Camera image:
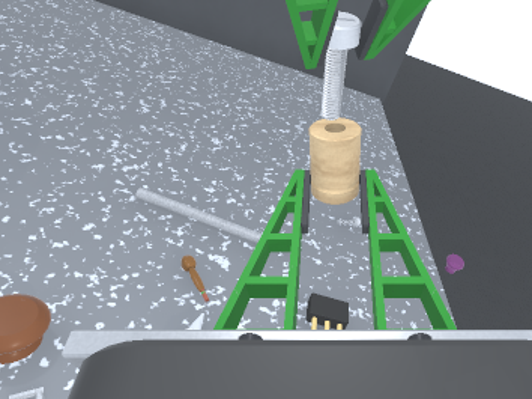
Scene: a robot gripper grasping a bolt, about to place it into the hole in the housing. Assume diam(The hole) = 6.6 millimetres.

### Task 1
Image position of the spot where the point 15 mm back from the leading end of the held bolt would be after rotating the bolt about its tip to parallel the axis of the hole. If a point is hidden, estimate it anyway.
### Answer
(330, 66)
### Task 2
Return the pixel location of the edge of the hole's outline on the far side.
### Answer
(335, 123)
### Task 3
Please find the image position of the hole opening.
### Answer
(335, 127)
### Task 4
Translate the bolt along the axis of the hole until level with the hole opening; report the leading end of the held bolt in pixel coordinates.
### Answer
(330, 122)
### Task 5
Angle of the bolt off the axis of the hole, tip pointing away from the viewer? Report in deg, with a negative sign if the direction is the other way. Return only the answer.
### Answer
9
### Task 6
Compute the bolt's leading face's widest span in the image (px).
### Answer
19
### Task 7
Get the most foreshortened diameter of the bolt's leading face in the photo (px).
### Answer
10
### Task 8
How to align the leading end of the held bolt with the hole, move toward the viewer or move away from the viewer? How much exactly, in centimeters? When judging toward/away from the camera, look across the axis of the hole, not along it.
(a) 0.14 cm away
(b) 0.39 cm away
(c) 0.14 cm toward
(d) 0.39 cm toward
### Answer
d
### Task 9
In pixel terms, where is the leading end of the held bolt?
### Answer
(330, 115)
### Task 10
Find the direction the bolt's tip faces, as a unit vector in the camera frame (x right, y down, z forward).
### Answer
[-0.10, 0.72, 0.69]
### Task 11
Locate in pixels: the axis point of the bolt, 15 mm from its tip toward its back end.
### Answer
(334, 70)
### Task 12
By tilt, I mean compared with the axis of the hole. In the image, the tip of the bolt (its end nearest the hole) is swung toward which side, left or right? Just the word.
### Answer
left
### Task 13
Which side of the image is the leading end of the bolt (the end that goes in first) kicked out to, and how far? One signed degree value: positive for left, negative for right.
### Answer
5°
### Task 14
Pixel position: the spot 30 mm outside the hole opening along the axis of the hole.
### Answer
(335, 23)
